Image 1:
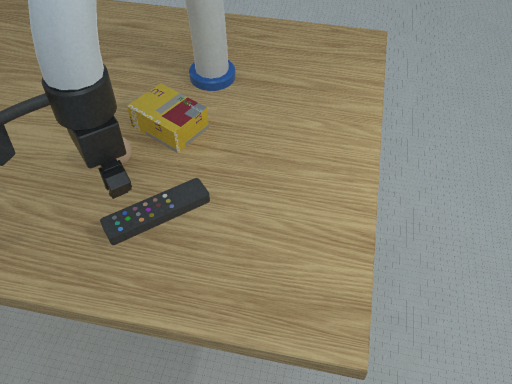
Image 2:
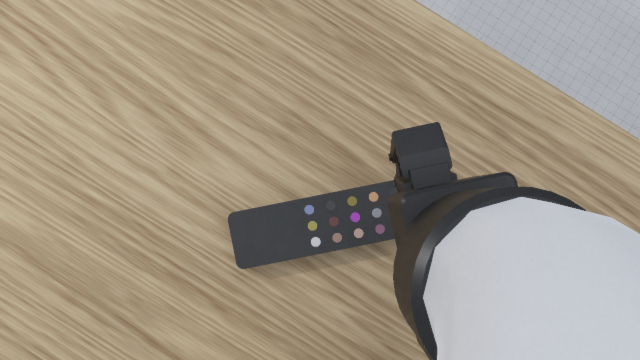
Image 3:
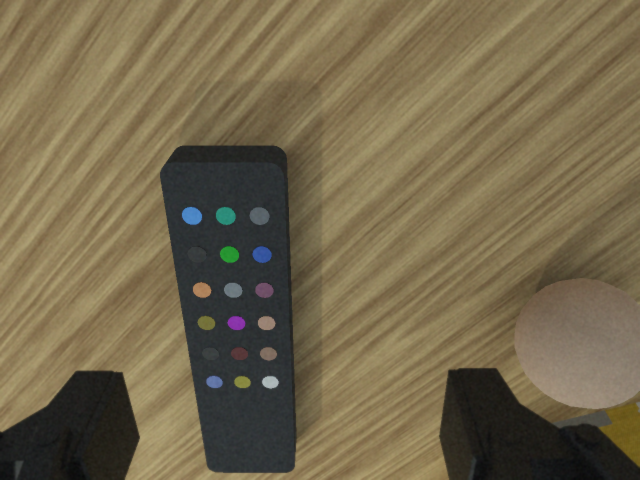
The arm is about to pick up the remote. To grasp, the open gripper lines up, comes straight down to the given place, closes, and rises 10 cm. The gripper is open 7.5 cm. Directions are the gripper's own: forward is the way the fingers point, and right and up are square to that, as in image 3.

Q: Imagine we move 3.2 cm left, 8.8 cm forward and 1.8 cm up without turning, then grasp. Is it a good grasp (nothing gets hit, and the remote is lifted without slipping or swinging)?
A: Yes

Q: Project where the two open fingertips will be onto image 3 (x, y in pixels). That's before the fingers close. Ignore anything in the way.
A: (112, 189) and (314, 187)

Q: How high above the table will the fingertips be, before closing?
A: 0.4 cm

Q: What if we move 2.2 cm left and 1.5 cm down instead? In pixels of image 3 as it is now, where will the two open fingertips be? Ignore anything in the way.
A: (58, 447) and (351, 445)

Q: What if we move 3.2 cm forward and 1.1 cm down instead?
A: (172, 349) and (418, 347)

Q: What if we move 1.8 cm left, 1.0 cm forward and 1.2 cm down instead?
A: (86, 408) and (365, 406)
